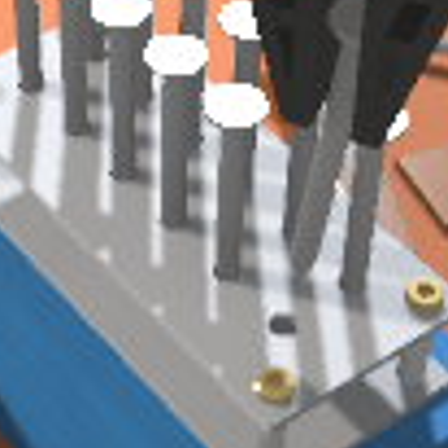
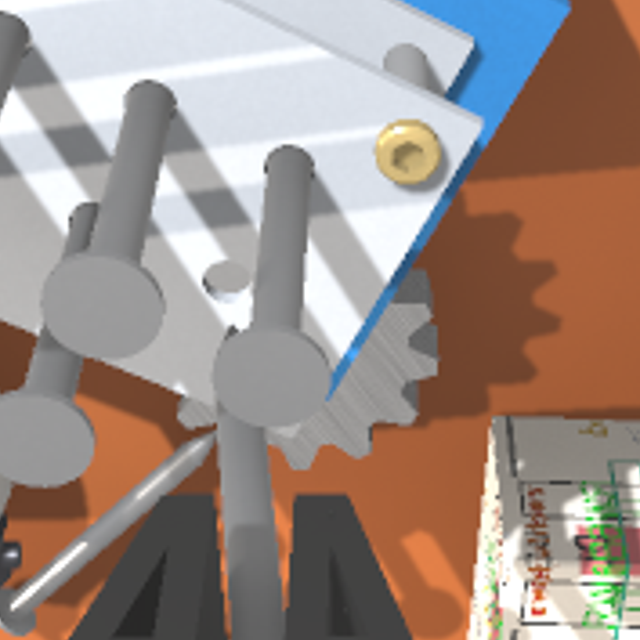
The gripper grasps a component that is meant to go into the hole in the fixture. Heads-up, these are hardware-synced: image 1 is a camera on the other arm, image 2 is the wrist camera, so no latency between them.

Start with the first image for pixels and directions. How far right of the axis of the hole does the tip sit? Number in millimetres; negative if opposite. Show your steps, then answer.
Tip at (296, 282), hole at (283, 324)
Gap along the axis ≈ 10.0 mm
Pushed straight in, it lands at (292, 323)
Its miss has a component of 8.9 px right
Scale that way ≈ 6.07 px/mm
Offset = 8.9 / 6.07 = 1.5 mm
Answer: 1.5
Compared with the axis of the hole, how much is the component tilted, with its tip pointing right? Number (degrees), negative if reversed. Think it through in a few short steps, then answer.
Tip at (296, 282)
50 mm back along its center line: (356, 53)
If it were straight, that would be at (320, 35)
The difference has a component of 37.0 px right
At about 7.32 px/mm, that's 37.0 / 7.32 = 5.1 mm
Its back end leans asin(5.1 / 50) = 6° that way, so its tip points left
Answer: -6
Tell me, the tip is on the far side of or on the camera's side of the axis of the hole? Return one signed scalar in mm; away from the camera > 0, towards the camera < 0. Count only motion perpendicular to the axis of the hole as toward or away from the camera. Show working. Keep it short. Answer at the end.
The first image: tip at (296, 282), hole at (283, 324)
The second image: tip at (232, 326), hole at (227, 282)
Let g be the gap along the axis, d the offset away from the first image's camera, and s the offset to the right in the first image
s ≈ 1.5 mm
In the first image it looks 7.0 mm out along the axis: 0.66 g + 0.75 d = 7.0
In the second image it looks 4.3 mm out along the axis: 0.53 g - 0.75 d - 0.4 s = 4.3
Solving: g = 10.0 mm, d = 0.5 mm
Answer: 0.5
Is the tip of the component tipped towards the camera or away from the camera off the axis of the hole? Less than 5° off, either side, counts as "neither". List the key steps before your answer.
If it were straight, the component would be seen about 43° from end-on
It's seen about 40° from end-on
Its back end leans 43 - 40 = 3° towards the camera, so its tip points away from the camera
Answer: neither
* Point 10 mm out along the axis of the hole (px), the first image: (287, 283)
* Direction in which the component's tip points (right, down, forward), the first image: [-0.07, 0.62, 0.78]
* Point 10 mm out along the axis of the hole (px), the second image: (220, 334)
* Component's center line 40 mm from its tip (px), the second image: (256, 601)
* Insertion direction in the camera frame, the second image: [-0.01, -0.61, 0.79]
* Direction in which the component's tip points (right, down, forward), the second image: [-0.12, -0.63, 0.77]
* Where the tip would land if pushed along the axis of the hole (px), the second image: (238, 274)
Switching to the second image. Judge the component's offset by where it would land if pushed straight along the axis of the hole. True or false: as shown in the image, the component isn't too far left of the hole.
True
